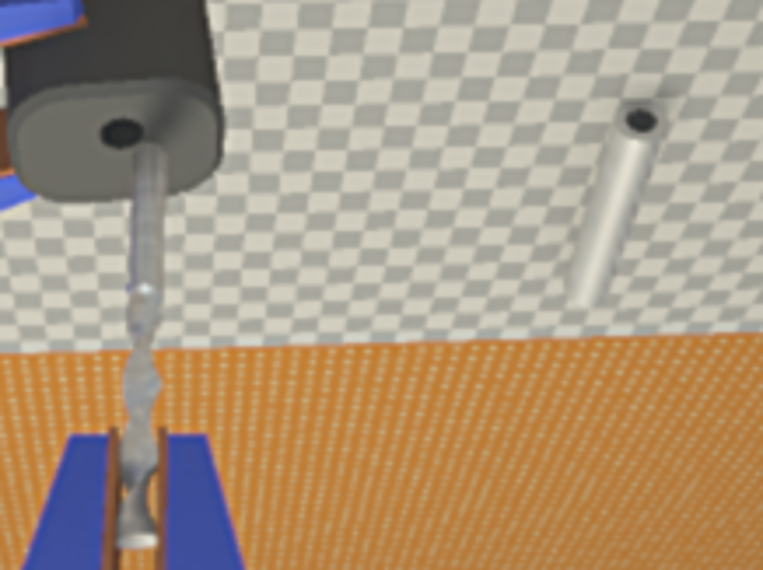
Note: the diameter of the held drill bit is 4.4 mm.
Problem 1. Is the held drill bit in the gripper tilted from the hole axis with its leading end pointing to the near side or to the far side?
far side
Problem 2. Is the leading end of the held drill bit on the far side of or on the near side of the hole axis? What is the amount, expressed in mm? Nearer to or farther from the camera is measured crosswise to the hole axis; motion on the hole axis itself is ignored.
1.6 mm to the far side
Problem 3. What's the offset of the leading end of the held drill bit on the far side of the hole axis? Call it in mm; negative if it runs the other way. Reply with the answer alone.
+1.6
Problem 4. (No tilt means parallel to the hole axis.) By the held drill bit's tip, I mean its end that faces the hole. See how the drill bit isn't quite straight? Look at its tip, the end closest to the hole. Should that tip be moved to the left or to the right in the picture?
Left
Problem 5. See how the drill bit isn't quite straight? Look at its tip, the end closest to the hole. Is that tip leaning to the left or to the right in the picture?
Right
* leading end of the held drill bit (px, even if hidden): [149, 155]
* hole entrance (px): [121, 133]
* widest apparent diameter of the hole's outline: 45 px
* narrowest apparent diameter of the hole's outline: 31 px
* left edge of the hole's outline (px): [99, 136]
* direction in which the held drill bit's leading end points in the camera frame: [0.00, -0.72, 0.69]
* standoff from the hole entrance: 2.8 mm
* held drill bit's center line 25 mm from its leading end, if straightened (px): [168, 310]
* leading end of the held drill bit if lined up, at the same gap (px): [123, 150]
